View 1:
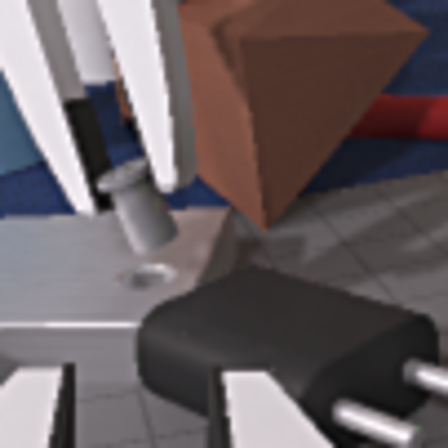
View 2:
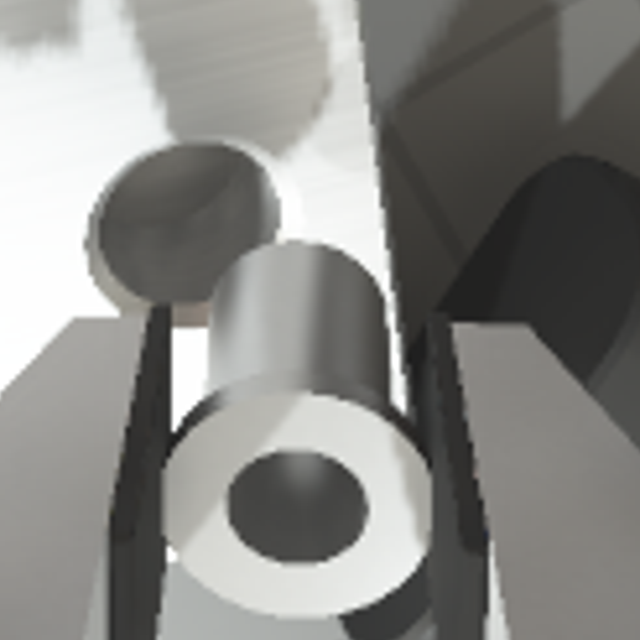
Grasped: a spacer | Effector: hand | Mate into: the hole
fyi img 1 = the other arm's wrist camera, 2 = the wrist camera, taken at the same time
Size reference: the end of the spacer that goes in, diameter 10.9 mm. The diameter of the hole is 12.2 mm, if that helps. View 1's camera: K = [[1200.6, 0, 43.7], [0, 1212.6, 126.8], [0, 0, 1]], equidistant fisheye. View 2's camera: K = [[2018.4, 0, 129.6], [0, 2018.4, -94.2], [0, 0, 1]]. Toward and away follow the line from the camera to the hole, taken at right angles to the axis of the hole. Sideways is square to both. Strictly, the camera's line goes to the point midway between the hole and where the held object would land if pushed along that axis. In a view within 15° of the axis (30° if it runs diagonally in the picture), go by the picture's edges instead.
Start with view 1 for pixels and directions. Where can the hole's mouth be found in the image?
[144, 276]
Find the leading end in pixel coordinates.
[156, 242]
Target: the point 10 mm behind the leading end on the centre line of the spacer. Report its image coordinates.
[140, 201]
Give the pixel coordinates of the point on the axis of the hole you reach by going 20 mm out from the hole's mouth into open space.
[133, 192]
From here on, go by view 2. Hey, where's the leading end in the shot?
[298, 316]
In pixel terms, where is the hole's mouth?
[194, 234]
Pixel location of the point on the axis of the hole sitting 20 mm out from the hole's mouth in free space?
[276, 420]
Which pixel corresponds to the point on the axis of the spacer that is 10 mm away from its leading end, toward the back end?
[297, 417]
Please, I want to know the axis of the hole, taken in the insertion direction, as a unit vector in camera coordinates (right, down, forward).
[-0.20, -0.37, 0.91]
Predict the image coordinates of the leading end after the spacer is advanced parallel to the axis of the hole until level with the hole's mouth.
[262, 243]
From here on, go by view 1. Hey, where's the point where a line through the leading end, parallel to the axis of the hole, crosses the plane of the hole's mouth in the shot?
[161, 279]
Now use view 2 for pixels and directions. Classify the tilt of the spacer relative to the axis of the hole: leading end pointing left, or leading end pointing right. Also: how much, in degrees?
15° right
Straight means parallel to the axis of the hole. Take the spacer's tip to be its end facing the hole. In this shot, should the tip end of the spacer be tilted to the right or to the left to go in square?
It should be tilted to the left.
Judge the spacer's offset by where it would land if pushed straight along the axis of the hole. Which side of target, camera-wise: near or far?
Far.
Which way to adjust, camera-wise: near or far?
Near.
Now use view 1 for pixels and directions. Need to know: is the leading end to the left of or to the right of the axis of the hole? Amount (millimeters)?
3.7 mm right
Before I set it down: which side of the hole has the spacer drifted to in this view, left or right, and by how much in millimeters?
Right, 3.7 millimeters
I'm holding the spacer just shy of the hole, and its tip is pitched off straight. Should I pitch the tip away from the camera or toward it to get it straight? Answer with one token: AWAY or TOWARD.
AWAY
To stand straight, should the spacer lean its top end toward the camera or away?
toward
